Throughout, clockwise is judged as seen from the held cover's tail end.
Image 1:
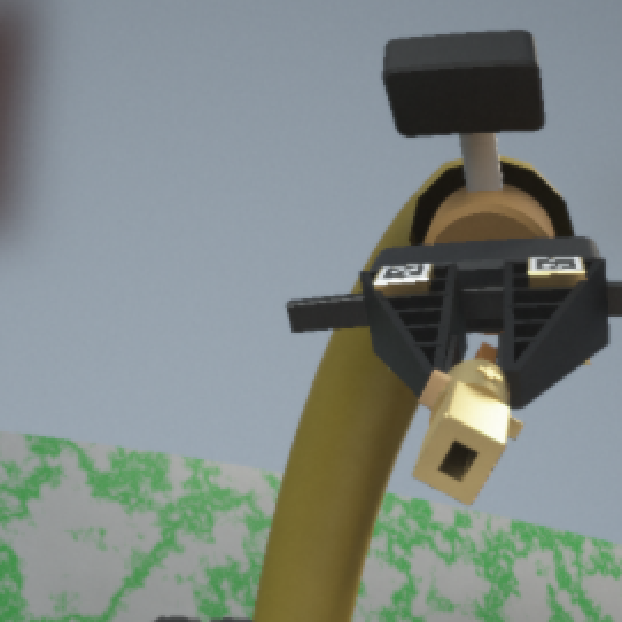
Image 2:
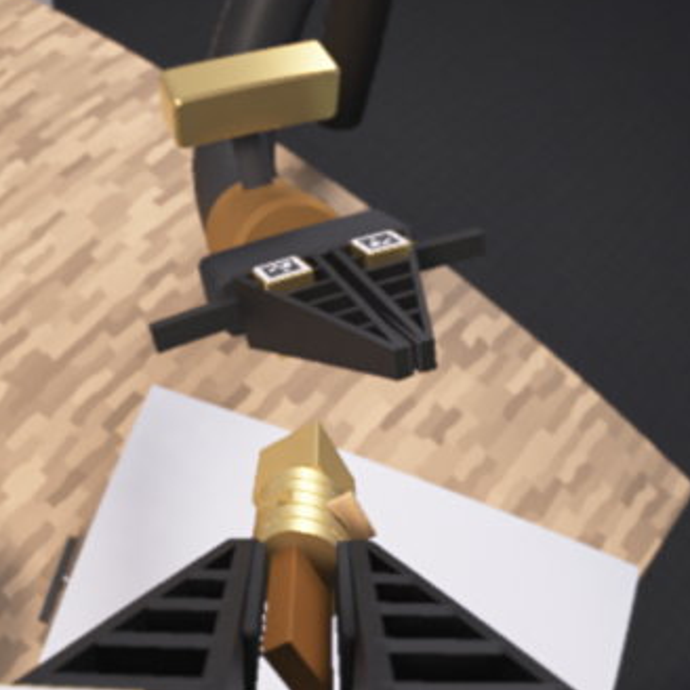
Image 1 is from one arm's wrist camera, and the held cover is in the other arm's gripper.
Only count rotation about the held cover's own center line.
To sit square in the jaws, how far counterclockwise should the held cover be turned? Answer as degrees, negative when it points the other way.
-32
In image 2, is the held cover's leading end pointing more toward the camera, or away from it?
Away
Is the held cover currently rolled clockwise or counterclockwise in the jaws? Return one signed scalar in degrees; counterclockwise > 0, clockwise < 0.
32
